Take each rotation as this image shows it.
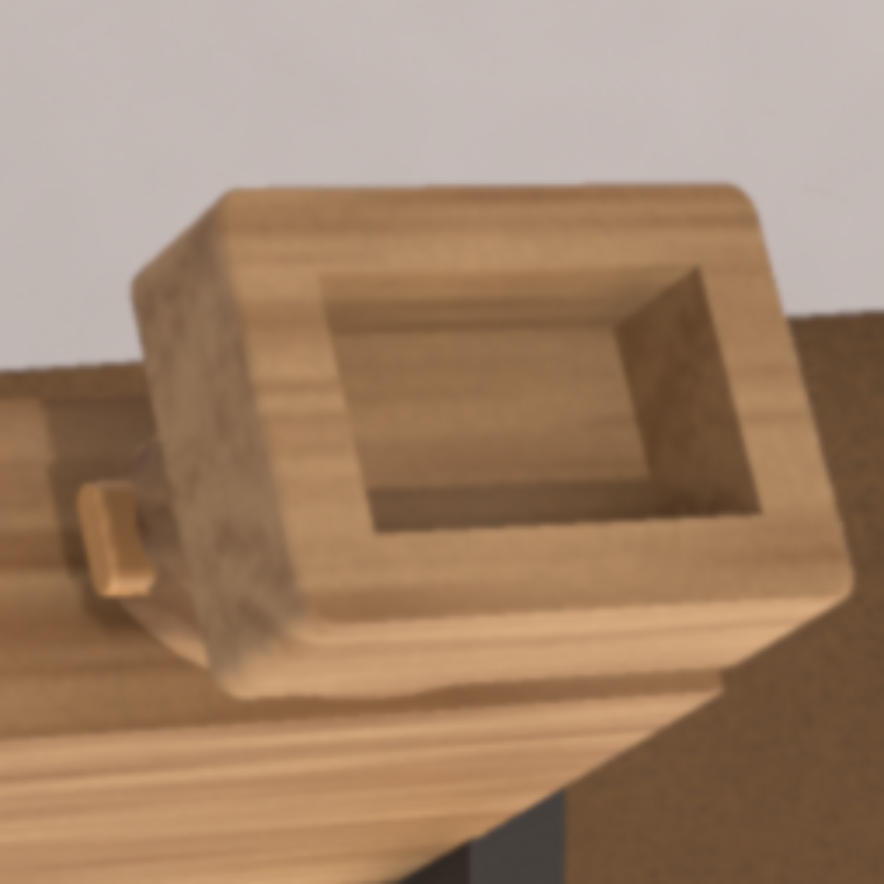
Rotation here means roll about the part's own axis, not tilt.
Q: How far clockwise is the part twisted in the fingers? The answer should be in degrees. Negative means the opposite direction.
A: -15
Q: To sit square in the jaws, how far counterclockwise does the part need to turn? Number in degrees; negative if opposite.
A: -15
